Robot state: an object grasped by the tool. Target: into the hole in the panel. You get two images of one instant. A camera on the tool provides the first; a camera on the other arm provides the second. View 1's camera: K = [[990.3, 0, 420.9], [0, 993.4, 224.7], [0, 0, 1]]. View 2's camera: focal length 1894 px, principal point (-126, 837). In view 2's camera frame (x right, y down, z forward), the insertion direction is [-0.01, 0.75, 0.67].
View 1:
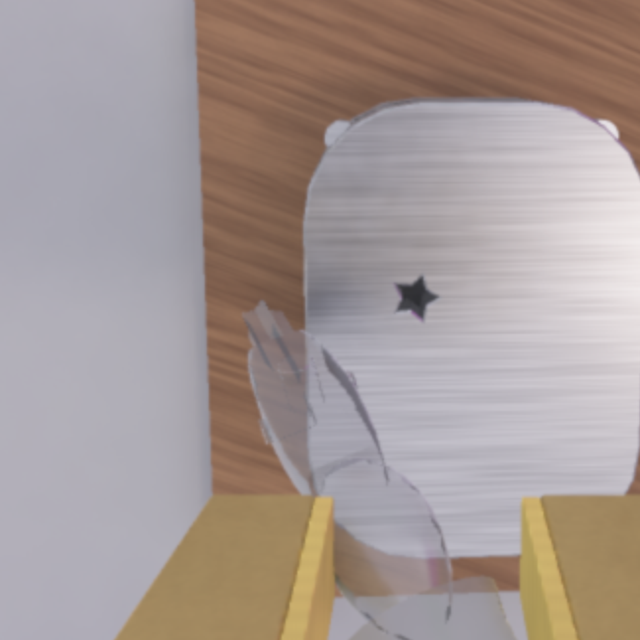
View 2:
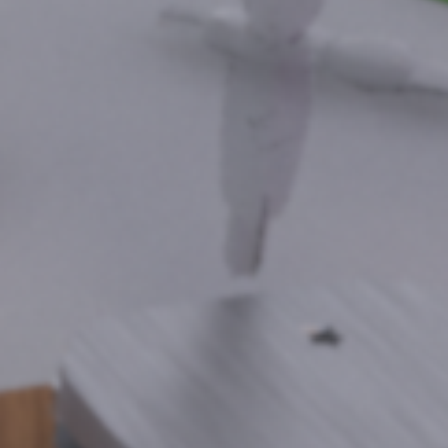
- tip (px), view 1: (261, 318)
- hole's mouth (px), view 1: (415, 298)
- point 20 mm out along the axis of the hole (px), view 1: (425, 336)
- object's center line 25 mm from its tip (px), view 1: (307, 403)
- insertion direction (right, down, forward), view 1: [-0.07, -0.16, 0.98]
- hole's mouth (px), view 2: (325, 336)
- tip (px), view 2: (242, 267)
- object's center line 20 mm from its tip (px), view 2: (258, 164)
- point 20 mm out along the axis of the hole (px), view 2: (350, 202)
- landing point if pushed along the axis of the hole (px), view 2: (241, 273)
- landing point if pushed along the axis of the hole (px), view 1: (261, 316)
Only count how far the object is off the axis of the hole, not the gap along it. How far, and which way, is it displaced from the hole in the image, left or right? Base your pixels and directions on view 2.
13.5 mm left
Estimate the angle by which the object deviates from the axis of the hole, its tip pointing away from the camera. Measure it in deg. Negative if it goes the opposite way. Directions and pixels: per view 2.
20
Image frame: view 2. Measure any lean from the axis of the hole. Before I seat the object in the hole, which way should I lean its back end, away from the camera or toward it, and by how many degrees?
Away from the camera, by 20 degrees.
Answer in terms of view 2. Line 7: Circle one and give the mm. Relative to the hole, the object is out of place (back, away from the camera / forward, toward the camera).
Back, away from the camera, 17.5 mm
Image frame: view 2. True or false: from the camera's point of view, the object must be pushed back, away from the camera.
False
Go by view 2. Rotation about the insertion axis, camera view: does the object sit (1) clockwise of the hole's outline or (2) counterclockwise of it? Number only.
2
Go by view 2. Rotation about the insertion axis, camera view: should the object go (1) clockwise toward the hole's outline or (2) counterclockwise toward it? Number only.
1
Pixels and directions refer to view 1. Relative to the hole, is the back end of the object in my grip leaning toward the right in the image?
Yes
